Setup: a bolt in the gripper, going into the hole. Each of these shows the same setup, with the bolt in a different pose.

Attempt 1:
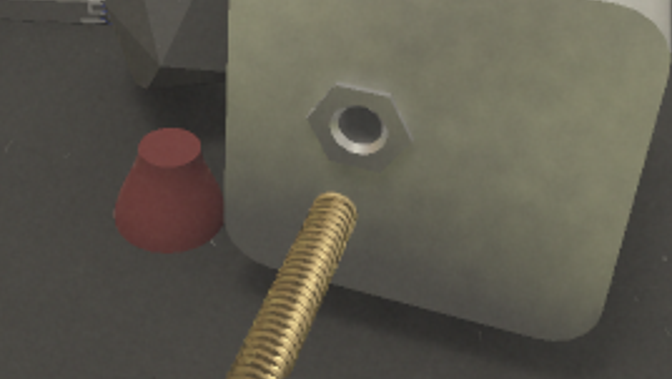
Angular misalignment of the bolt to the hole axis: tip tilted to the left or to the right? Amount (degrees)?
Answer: 1 degree right
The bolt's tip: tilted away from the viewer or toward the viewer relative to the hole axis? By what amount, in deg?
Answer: 1 degree away
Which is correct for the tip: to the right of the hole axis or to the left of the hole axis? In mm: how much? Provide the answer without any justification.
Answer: 1.9 mm right
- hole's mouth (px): (358, 129)

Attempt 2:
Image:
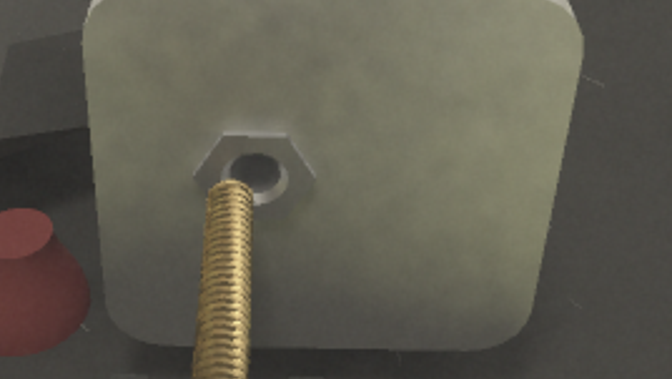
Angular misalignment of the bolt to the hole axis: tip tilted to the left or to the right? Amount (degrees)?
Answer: 1 degree left
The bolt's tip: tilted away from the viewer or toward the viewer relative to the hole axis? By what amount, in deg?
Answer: 1 degree away
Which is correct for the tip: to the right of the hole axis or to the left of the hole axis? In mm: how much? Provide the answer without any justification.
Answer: 3.8 mm left
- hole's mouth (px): (254, 178)

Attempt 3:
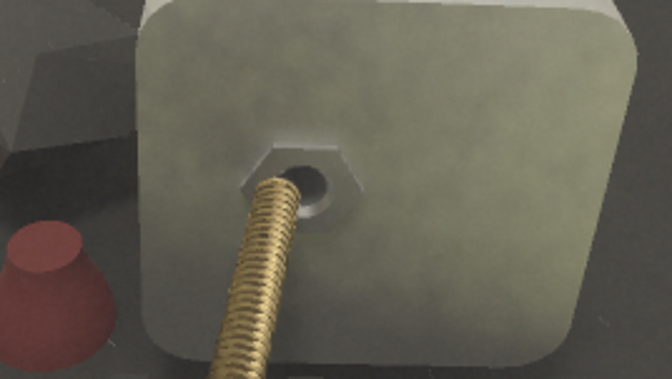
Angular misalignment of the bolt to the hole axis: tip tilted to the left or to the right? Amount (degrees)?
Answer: 9 degrees right
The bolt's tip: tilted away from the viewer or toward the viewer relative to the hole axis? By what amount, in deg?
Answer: 1 degree toward
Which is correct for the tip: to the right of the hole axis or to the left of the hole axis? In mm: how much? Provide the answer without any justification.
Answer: 4.0 mm left
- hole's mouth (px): (301, 191)

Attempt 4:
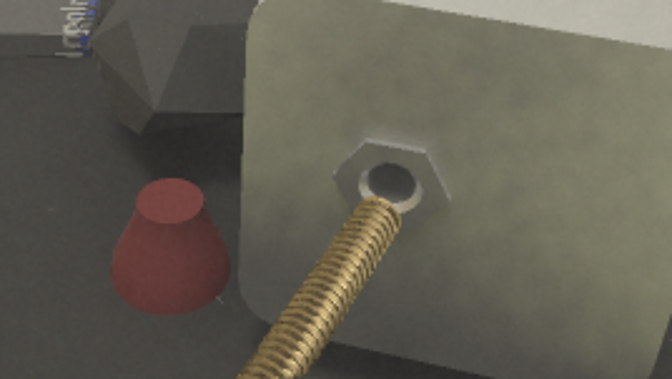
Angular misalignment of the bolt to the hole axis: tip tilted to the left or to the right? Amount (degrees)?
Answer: 14 degrees right
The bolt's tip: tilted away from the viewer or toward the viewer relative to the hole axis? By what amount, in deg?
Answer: 3 degrees toward
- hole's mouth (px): (390, 188)
